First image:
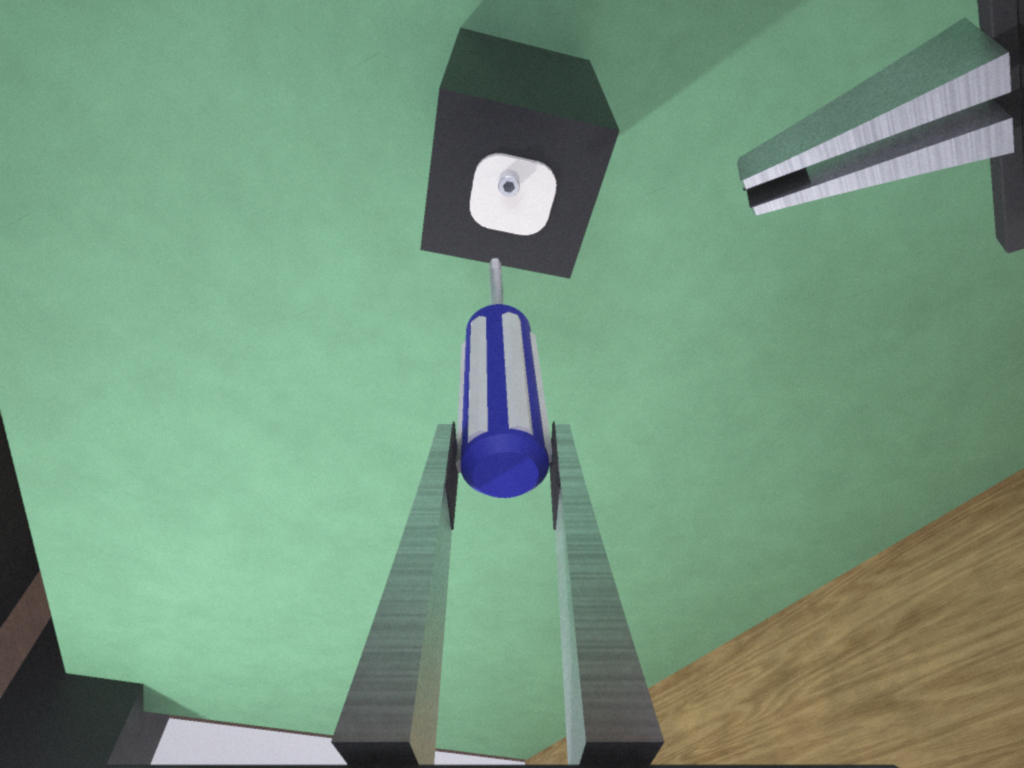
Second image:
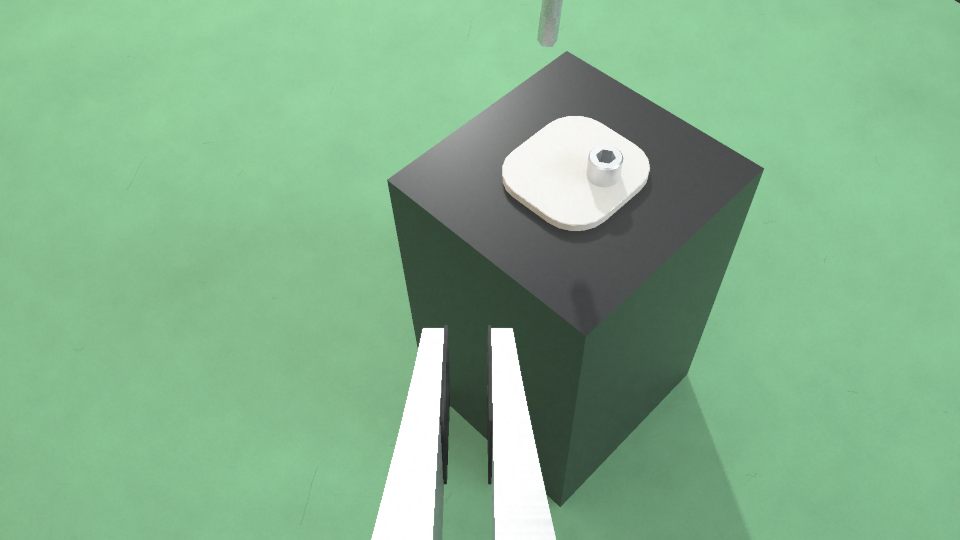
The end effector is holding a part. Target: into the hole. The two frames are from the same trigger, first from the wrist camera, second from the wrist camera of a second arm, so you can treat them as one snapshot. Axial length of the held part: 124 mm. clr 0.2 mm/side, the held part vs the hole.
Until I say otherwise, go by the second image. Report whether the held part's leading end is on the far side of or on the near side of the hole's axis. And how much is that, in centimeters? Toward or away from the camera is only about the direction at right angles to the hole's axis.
far side, 1.5 cm
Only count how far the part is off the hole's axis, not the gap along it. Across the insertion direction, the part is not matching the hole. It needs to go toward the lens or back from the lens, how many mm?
Toward the lens, 15 mm.
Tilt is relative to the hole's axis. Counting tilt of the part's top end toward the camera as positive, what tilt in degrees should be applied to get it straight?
-5°
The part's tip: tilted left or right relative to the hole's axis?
left
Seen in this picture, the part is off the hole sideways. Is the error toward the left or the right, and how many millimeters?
Toward the left, 18 mm
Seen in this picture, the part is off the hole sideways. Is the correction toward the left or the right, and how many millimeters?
Toward the right, 18 mm
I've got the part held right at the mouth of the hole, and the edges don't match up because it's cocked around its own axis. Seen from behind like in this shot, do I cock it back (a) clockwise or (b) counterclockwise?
a
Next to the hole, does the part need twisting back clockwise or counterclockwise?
clockwise
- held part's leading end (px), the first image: (495, 263)
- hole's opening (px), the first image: (508, 187)
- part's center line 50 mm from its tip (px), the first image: (497, 323)
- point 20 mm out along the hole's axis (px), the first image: (508, 207)
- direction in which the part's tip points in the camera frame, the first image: [-0.05, -0.60, 0.80]
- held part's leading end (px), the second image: (546, 41)
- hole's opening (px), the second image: (605, 156)
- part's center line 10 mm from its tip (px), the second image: (551, 10)
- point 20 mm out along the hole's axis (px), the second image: (613, 100)
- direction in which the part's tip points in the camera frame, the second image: [-0.03, 0.51, 0.86]
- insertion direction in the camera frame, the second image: [0.03, 0.58, 0.81]
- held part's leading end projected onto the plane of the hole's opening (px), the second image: (543, 112)
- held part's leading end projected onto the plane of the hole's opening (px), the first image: (496, 235)
